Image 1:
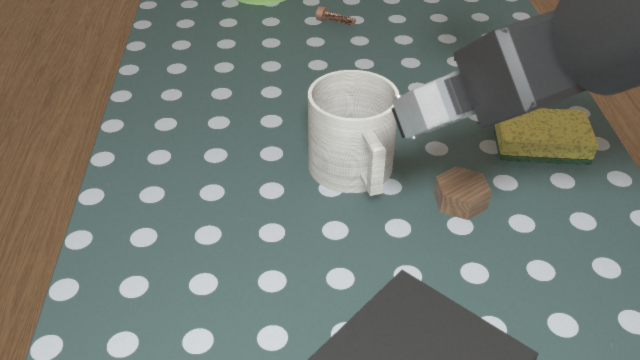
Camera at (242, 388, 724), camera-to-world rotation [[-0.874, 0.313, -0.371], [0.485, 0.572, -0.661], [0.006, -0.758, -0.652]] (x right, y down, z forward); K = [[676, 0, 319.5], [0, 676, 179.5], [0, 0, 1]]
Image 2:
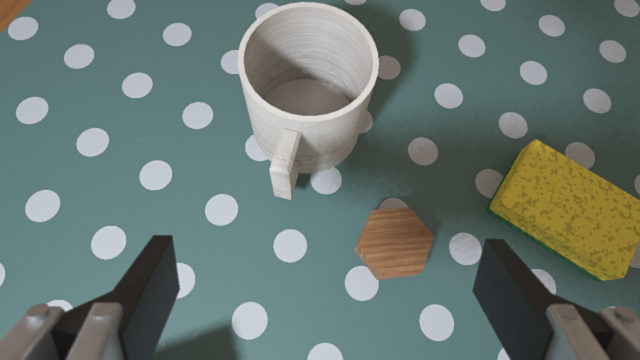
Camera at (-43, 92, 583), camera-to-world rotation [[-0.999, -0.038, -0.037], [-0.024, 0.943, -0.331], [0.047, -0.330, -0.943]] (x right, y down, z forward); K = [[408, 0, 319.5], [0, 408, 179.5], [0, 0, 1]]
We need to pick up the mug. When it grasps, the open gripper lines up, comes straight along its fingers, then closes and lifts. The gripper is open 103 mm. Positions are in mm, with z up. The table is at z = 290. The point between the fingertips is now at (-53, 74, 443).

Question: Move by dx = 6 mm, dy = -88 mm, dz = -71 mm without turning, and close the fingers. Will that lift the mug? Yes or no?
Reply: No

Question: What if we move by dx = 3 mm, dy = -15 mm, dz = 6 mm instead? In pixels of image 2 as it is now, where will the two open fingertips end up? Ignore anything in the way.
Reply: (169, 215) and (471, 219)

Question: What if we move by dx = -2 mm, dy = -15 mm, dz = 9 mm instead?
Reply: (180, 214) and (490, 218)

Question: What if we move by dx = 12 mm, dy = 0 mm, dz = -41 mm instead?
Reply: (176, 275) and (413, 277)

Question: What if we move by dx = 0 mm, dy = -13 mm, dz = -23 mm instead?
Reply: (197, 238) and (451, 241)
